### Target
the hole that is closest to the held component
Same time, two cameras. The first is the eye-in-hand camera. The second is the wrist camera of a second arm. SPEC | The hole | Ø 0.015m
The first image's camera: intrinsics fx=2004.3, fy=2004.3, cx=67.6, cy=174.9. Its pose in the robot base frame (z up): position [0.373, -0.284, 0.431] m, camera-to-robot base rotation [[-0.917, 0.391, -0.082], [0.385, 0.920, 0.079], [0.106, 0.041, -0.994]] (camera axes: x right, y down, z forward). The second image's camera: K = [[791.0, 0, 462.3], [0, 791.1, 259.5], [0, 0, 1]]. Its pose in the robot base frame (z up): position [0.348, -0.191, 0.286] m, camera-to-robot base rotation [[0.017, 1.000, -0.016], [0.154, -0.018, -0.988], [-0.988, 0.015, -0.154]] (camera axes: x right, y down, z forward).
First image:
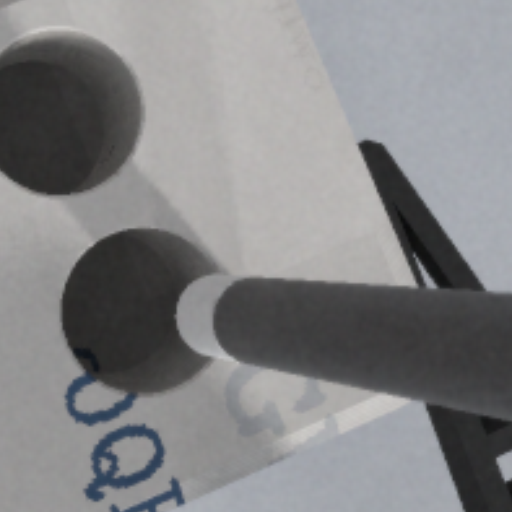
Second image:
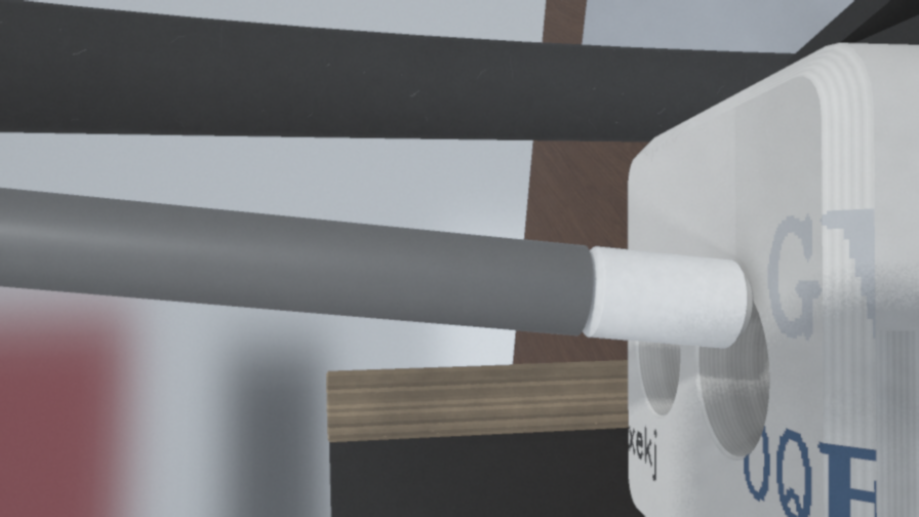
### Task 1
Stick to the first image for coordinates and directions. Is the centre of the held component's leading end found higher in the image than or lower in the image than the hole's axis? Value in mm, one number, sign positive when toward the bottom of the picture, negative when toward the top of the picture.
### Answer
0.4
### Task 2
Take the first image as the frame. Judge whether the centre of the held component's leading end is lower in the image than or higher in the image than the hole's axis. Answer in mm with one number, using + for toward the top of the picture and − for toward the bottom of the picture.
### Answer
-0.4
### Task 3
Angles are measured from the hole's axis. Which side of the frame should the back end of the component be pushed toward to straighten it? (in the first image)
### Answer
Left
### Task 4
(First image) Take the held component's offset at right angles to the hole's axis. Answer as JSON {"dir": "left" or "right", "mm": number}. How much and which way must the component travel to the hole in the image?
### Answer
{"dir": "left", "mm": 6.2}
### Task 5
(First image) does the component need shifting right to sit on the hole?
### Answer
no
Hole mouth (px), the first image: [143, 310]
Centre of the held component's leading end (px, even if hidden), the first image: [212, 315]
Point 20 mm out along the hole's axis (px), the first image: [176, 318]
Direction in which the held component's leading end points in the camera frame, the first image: [-0.19, 0.03, 0.98]
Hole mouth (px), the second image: [727, 367]
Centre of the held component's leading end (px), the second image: [736, 304]
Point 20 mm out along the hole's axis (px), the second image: [498, 369]
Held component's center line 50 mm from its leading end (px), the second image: [111, 247]
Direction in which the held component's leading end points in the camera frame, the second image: [0.99, 0.09, 0.12]
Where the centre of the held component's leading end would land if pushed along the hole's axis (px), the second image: [741, 304]
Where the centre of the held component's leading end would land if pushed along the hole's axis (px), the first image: [212, 314]
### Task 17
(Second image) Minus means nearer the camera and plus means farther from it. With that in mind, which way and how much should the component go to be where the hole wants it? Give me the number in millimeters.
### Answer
+3.3 mm
